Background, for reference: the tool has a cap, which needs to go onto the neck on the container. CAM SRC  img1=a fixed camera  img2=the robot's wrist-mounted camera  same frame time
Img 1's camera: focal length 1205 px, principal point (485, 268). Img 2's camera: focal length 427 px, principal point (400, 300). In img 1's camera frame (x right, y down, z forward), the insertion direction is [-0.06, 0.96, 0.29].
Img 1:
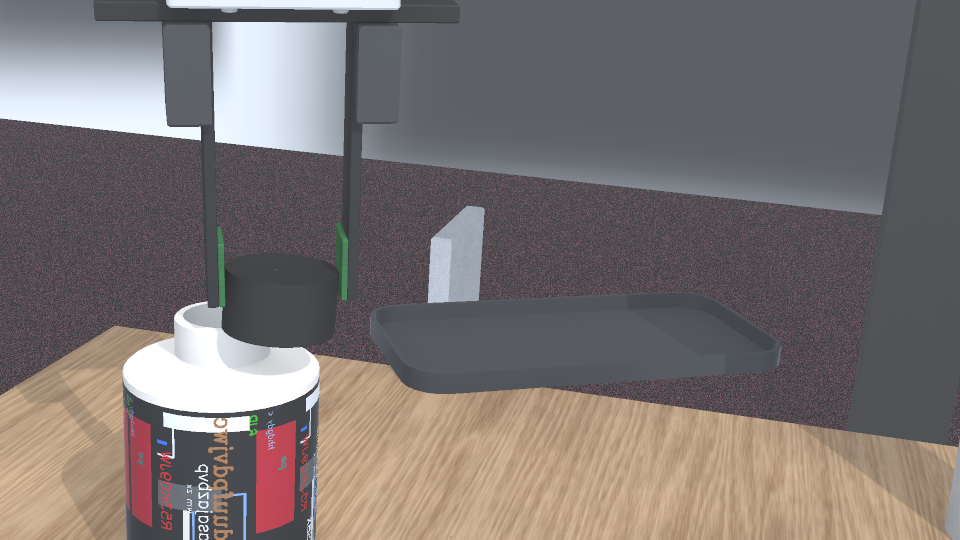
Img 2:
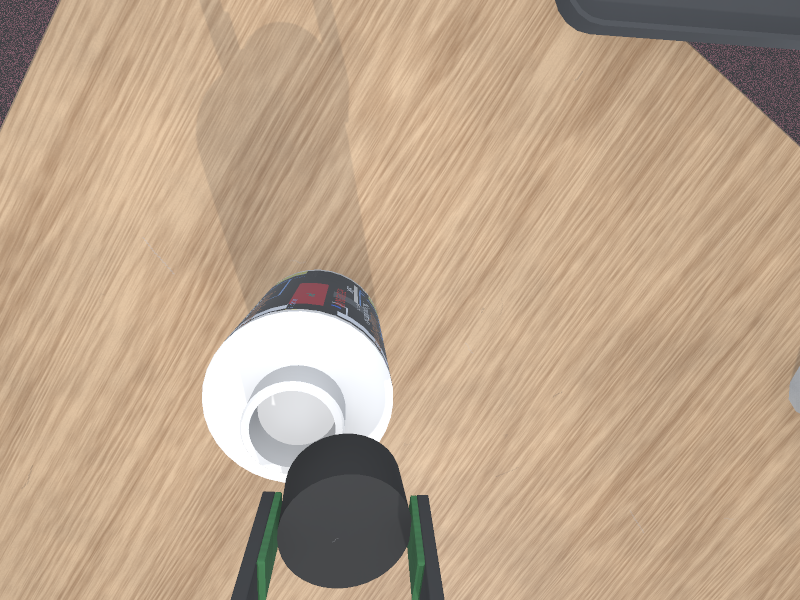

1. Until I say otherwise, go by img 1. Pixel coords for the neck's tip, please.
(222, 314)
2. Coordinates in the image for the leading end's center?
(278, 329)
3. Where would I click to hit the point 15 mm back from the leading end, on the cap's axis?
(281, 288)
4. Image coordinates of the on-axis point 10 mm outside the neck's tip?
(222, 289)
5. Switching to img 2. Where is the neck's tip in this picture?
(292, 429)
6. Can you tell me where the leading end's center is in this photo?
(343, 484)
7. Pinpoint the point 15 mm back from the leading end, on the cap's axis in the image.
(345, 515)
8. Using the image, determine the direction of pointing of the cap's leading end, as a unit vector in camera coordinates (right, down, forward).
[-0.16, -0.23, 0.96]
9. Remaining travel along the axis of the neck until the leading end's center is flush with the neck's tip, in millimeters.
1.1 mm
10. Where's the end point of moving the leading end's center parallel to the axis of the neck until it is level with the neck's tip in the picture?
(343, 482)
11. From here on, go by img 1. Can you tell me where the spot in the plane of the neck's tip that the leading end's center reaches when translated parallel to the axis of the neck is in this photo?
(278, 332)
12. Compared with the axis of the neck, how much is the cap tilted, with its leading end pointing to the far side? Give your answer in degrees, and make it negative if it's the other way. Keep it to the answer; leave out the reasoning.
-1
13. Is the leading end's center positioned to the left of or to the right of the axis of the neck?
Right
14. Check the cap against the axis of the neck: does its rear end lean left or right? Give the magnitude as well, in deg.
3 deg right
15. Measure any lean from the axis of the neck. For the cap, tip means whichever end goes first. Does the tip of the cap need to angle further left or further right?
Further right
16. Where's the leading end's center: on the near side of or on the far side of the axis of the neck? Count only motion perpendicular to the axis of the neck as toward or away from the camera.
Near side
